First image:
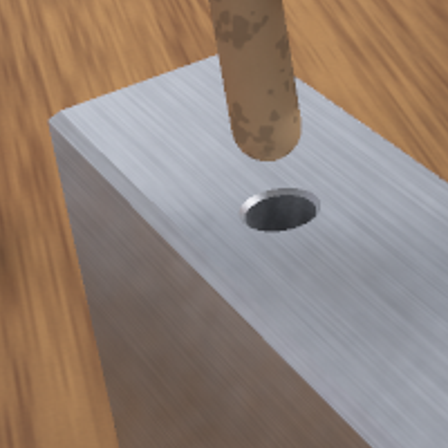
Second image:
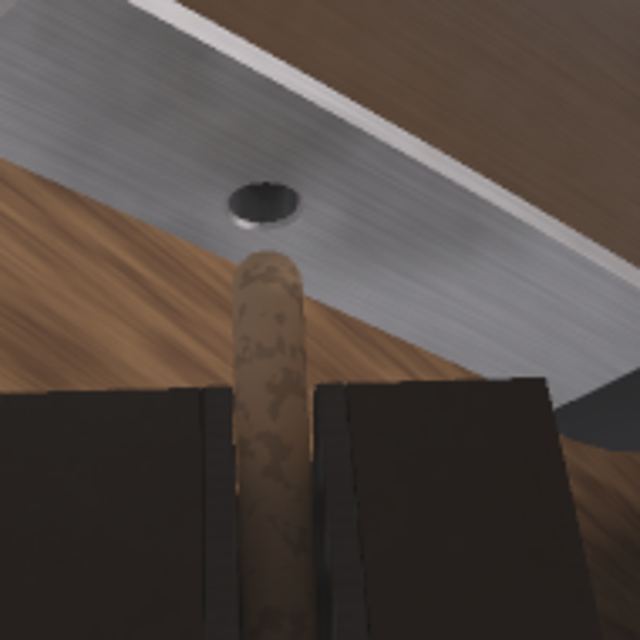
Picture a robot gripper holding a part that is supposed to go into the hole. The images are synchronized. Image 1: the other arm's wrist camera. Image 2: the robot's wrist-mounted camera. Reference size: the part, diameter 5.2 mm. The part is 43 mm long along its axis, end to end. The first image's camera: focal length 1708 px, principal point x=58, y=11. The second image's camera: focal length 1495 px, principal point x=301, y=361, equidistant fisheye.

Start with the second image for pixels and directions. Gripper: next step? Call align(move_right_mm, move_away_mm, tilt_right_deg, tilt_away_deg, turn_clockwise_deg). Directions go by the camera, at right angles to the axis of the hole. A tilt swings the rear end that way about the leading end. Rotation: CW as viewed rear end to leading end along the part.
align(0.0, 0.0, 0, 0, 0)
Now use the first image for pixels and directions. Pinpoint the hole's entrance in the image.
x=279, y=209
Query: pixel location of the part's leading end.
x=271, y=156
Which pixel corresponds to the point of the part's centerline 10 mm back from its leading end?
x=251, y=35
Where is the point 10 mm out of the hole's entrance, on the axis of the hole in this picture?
x=260, y=92
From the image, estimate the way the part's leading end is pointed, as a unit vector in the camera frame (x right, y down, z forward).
[0.19, 0.90, 0.39]
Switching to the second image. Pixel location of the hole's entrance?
x=263, y=206
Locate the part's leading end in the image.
x=266, y=257
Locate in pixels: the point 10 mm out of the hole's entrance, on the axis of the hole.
x=268, y=318
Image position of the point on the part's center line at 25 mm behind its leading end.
x=277, y=570
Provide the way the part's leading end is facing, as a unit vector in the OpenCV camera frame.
[-0.04, -0.87, 0.50]
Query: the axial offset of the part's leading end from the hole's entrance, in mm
4.6 mm
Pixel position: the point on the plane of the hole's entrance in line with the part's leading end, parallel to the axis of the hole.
x=264, y=206
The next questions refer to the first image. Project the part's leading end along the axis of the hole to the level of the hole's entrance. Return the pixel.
x=280, y=209
